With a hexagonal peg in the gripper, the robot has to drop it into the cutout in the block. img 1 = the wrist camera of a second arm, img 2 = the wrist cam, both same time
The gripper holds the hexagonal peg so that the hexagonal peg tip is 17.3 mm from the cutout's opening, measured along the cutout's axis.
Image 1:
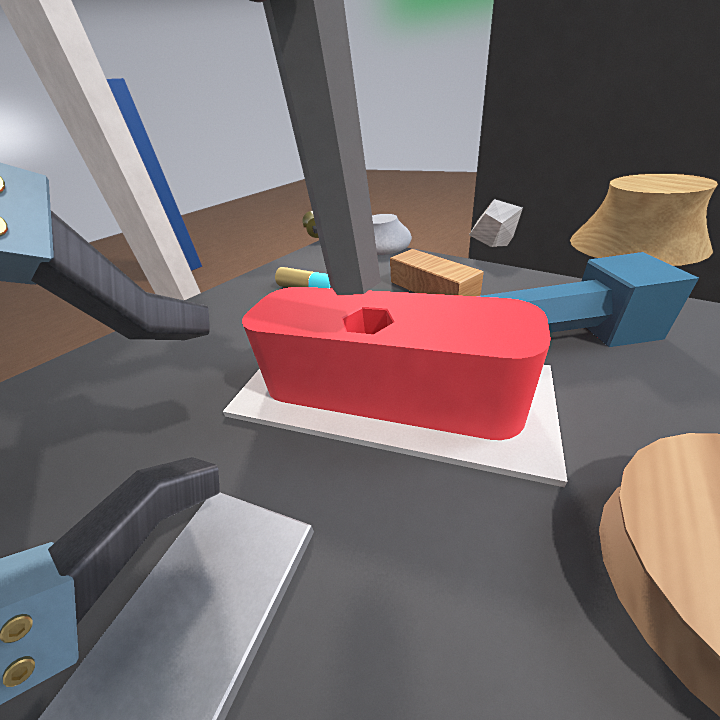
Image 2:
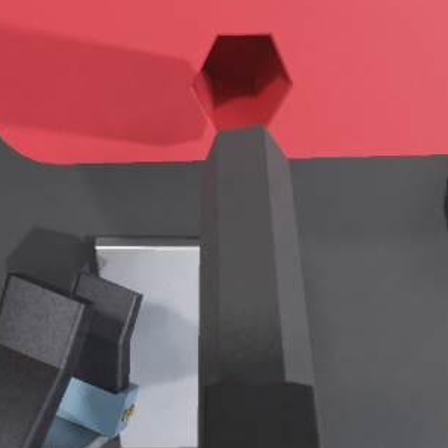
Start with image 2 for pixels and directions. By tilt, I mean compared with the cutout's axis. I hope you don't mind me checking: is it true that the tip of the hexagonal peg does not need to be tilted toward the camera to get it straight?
Yes

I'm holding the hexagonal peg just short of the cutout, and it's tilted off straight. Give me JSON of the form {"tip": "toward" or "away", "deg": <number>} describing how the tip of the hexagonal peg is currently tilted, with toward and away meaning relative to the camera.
{"tip": "toward", "deg": 2}

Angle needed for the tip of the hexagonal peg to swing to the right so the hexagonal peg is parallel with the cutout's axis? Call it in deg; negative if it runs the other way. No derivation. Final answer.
-3

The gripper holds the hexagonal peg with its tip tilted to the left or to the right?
The tip is tilted to the right.

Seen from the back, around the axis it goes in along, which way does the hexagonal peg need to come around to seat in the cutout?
Clockwise

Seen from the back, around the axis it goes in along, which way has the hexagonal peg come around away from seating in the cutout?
Counterclockwise

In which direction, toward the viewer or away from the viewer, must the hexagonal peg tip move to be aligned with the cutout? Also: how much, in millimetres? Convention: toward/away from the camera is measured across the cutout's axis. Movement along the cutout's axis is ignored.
toward, 6.1 mm

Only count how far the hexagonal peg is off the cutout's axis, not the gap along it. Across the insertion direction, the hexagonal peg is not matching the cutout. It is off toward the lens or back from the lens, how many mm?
Back from the lens, 6.1 mm.

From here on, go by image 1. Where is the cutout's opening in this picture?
[367, 319]

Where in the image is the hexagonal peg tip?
[354, 283]

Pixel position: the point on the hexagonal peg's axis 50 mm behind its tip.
[317, 84]

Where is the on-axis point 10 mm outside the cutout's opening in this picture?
[364, 295]

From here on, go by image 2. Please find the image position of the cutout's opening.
[241, 86]

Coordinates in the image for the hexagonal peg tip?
[244, 166]

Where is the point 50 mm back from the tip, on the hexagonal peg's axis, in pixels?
[254, 363]

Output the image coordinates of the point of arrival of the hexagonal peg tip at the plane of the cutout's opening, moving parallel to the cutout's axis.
[237, 120]

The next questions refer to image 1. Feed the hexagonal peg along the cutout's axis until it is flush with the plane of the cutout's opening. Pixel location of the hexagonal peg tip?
[360, 328]
